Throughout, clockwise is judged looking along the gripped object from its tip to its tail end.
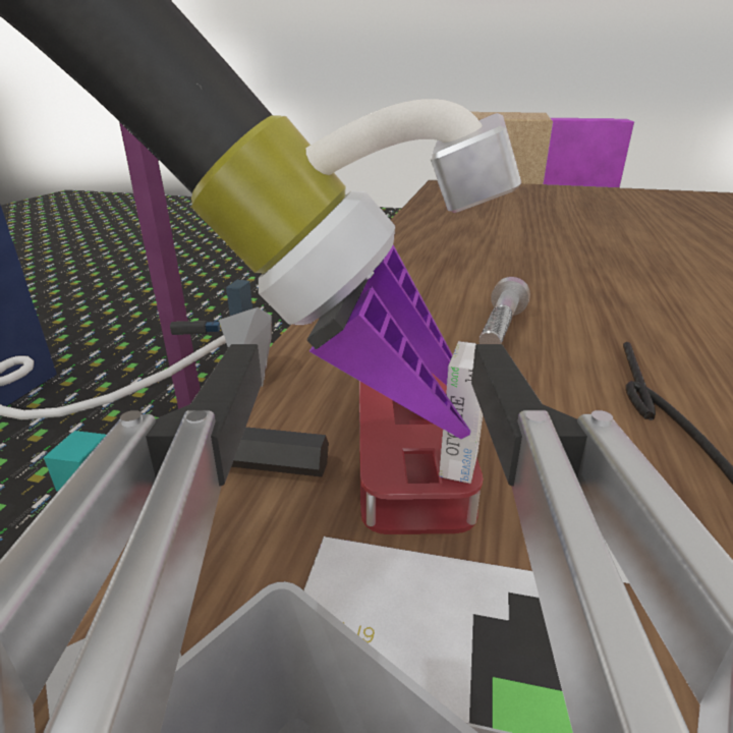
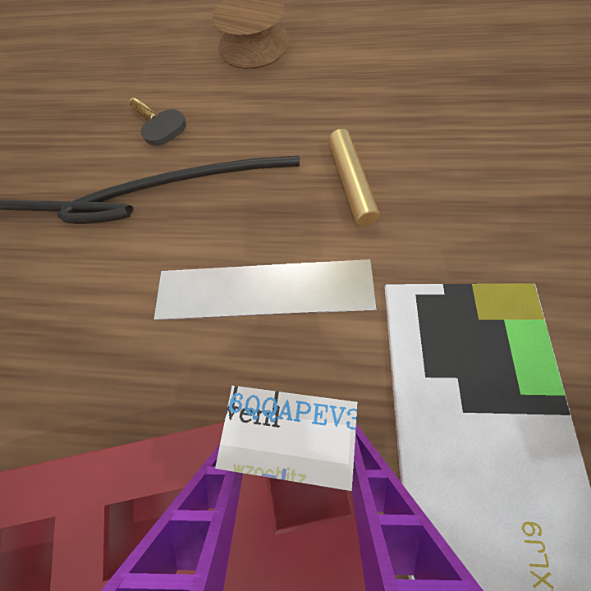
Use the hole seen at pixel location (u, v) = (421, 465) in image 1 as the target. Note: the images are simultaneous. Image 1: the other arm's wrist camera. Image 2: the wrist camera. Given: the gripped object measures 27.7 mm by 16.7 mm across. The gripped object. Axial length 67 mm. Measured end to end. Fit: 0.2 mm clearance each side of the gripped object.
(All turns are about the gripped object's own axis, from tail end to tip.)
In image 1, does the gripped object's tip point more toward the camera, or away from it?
away
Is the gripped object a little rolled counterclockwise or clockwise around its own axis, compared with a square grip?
counterclockwise
